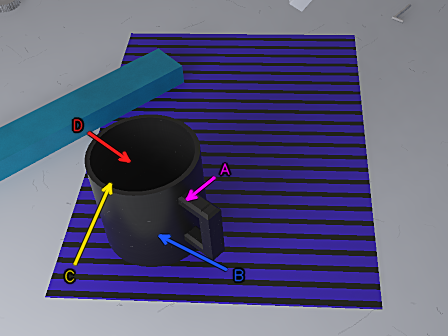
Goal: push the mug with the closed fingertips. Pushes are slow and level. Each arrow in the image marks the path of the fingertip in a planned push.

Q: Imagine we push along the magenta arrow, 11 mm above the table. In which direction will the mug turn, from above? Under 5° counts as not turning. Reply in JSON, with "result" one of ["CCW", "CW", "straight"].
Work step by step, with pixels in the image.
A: The push goes from (214, 177) to (187, 199).
In the image, it goes mostly left.
The center of mass is at (157, 200). Projected to the push's height, it's at (161, 219).
The push's line passes through the center of mass.
Pushing left, through the center of mass, slides it with almost no turn.
Answer: {"result": "straight"}
